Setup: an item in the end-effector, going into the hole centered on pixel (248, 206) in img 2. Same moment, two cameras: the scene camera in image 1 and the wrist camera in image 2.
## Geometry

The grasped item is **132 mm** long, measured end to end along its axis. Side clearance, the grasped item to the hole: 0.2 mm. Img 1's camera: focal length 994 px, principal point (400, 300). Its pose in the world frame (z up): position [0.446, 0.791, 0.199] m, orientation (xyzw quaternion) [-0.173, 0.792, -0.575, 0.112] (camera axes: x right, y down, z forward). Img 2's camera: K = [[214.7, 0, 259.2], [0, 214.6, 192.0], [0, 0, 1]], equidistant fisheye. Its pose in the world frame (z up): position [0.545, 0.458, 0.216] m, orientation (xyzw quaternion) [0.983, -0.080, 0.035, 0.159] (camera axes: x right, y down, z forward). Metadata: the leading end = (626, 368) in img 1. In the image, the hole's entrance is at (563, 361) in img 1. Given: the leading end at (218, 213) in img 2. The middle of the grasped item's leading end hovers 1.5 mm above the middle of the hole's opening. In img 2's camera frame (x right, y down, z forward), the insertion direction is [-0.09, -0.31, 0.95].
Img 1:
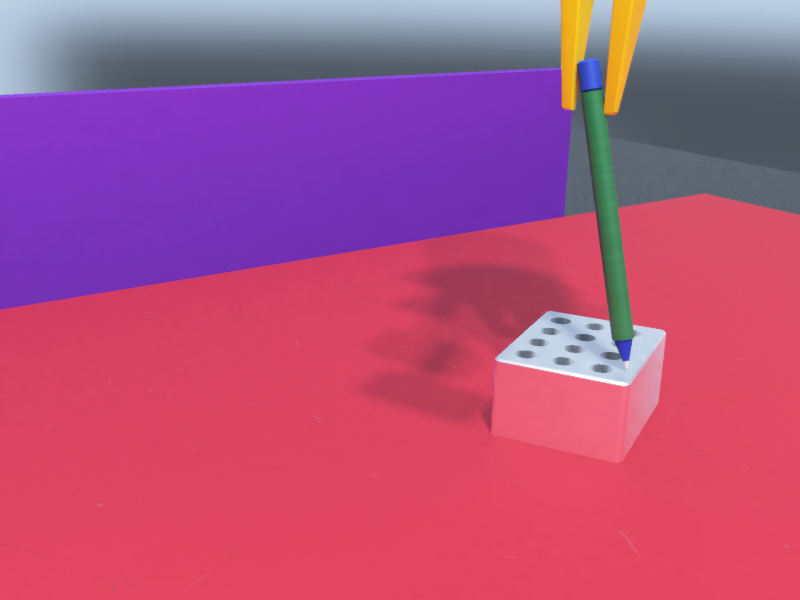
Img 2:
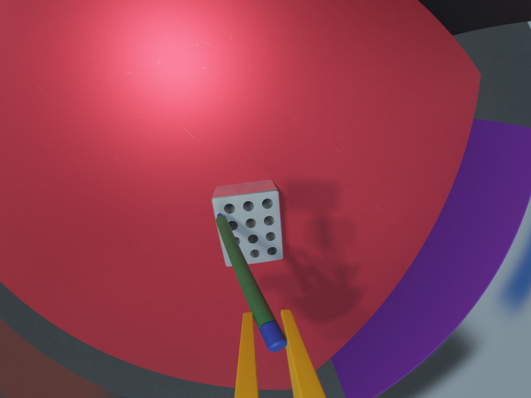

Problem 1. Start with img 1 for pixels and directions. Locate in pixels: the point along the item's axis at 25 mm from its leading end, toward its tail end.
(619, 311)

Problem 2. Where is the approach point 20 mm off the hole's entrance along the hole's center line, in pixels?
(566, 318)

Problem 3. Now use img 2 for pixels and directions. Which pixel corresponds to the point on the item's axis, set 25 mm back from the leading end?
(224, 227)

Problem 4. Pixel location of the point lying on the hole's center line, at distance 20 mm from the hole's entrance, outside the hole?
(249, 215)

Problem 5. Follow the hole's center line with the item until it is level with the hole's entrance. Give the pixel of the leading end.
(218, 212)

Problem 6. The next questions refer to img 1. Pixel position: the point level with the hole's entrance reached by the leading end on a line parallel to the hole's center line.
(626, 371)

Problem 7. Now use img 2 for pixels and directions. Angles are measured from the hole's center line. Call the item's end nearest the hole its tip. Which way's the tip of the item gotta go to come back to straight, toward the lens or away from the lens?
Away

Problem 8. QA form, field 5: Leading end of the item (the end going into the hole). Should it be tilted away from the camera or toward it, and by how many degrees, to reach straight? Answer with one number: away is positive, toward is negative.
4°

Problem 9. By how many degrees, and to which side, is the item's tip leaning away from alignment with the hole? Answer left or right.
15 degrees, left

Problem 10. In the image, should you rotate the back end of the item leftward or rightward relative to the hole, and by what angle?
Leftward, 15°

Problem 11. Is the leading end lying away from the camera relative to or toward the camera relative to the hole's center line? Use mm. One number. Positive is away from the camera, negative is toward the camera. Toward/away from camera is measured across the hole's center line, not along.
7.6

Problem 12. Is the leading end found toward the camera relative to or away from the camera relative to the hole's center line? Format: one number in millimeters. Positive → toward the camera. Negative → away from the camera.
-7.6
